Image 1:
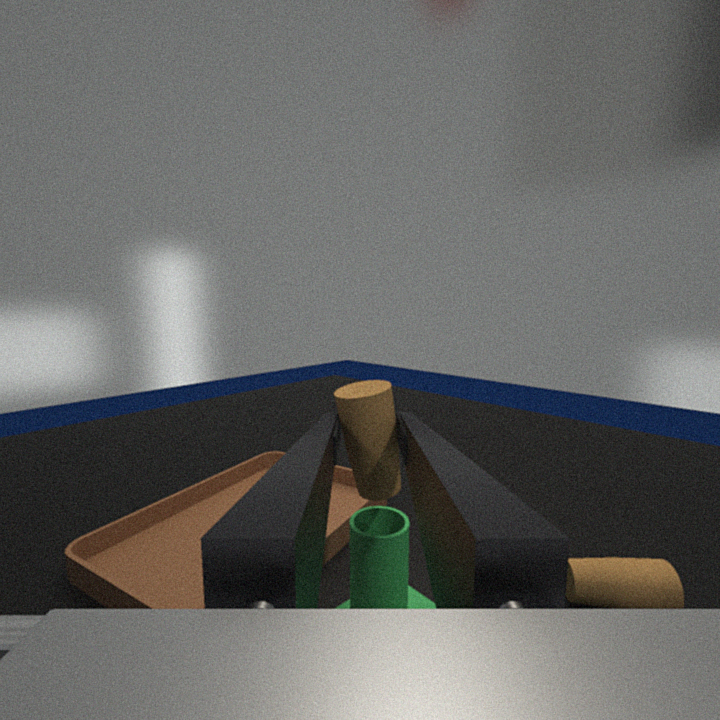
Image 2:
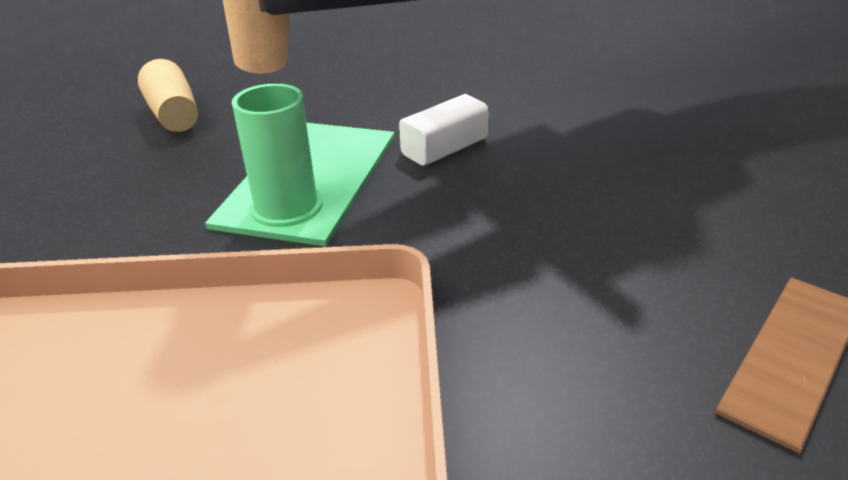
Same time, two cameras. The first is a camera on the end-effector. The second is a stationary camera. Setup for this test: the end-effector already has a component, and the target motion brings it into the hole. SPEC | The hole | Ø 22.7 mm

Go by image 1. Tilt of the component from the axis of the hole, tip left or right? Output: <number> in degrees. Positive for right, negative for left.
9

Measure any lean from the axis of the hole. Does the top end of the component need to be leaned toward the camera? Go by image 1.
No

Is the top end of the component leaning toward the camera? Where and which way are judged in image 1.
Yes
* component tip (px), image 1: (379, 488)
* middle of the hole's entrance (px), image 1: (379, 520)
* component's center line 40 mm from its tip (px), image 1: (364, 401)
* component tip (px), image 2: (260, 60)
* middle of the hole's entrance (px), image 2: (267, 98)
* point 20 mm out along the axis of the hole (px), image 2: (258, 46)
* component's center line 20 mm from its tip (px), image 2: (257, 7)
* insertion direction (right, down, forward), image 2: [0.03, 0.80, 0.60]
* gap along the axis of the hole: 15 mm
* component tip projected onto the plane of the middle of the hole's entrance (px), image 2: (267, 98)
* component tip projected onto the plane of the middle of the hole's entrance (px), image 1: (379, 520)

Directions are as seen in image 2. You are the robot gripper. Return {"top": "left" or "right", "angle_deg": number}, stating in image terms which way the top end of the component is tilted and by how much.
{"top": "right", "angle_deg": 6}
